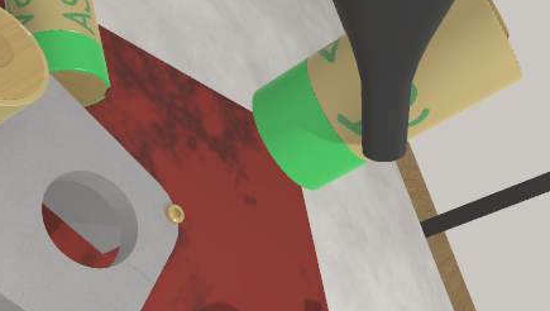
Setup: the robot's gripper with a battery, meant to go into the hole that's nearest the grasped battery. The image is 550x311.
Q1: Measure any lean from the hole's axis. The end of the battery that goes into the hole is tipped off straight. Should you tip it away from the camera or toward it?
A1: away
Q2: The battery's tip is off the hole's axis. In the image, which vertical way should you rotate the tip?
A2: Up
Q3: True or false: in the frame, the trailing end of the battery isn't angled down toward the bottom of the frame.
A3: True
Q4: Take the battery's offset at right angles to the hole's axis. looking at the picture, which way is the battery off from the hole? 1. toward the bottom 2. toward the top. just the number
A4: 1
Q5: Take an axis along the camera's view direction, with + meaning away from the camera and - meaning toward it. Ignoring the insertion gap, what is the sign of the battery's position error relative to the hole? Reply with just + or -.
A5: +
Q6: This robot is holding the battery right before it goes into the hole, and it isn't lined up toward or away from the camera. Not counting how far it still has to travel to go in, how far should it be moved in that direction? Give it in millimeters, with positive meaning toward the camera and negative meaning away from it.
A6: +2.9 mm
